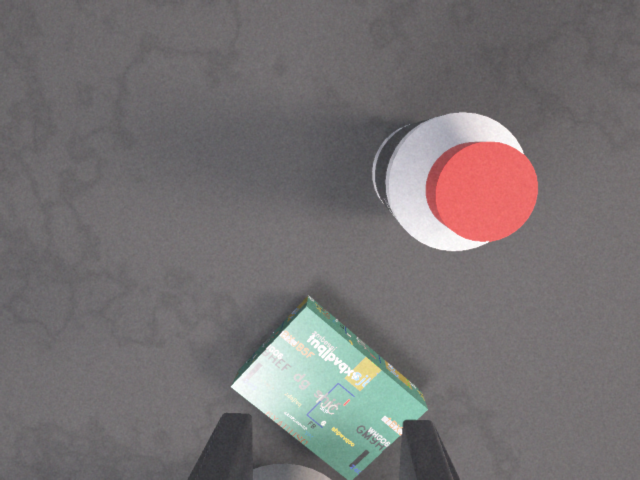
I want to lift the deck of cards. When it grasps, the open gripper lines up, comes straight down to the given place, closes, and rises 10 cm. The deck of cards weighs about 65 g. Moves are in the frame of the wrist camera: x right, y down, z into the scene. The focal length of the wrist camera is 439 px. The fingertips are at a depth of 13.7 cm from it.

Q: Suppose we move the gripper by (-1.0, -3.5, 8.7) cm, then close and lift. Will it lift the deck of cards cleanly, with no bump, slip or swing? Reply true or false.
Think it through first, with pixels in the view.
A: Open fingertips: (260, 299) and (350, 302)
Their height above the table: 0.8 cm
Way in: clear.
The fingers overlap it by 0.9 cm from their tips.
They meet a corner or a slope.
That's too steep for friction to hold.
Answer: false

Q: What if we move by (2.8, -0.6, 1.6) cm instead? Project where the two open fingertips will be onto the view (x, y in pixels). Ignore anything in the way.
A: (338, 409) and (470, 414)
